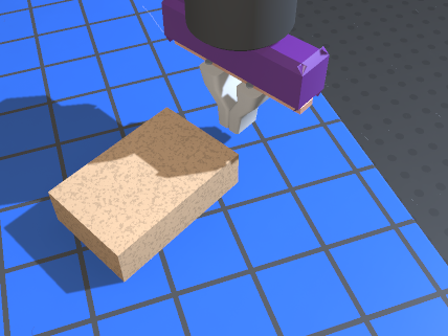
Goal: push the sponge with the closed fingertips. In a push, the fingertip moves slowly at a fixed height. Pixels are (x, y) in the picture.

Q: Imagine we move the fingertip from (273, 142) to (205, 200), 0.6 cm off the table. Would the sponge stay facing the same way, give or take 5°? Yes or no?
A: No
